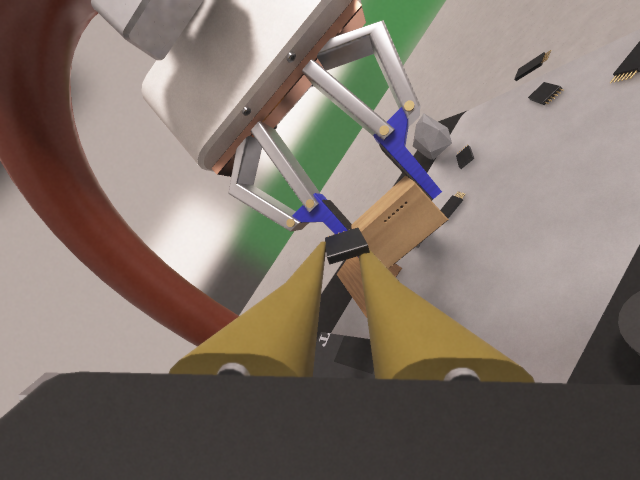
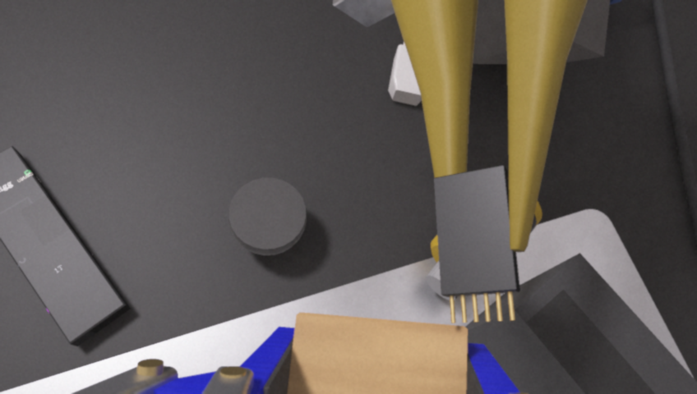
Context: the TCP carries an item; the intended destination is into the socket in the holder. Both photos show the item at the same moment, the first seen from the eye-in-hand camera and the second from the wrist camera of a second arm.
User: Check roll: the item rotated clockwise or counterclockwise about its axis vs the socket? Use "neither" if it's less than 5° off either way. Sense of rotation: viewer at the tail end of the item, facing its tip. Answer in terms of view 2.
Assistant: Clockwise
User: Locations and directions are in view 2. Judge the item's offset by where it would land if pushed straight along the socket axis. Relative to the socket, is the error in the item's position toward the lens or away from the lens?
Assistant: Toward the lens
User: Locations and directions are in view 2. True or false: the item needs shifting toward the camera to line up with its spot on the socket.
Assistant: False
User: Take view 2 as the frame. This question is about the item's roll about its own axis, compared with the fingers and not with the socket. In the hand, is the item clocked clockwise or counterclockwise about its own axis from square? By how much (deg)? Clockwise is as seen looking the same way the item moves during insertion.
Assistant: Counterclockwise, 16°
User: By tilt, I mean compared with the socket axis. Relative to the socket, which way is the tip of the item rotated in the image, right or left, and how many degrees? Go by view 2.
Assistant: Right, 6 degrees
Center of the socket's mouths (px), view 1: [395, 212]
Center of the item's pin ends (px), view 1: [341, 232]
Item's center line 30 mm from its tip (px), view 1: [347, 252]
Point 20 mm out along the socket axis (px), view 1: [403, 224]
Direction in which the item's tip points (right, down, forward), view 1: [-0.01, -0.28, 0.96]
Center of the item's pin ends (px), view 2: [482, 321]
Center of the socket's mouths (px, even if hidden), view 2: [364, 318]
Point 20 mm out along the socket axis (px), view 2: [371, 235]
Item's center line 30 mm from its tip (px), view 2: [471, 186]
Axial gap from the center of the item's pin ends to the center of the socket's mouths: 0.8 mm
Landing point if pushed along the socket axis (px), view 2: [482, 325]
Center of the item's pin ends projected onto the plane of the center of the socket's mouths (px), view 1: [341, 232]
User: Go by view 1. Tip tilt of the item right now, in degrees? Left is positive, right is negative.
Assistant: +5°
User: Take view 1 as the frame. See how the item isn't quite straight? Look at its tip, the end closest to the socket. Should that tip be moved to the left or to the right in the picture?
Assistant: Right
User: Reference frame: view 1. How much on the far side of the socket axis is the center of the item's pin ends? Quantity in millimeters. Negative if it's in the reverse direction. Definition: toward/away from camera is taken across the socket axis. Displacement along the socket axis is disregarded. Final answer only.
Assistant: 1.5
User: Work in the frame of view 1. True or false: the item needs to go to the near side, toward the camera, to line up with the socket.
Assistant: True
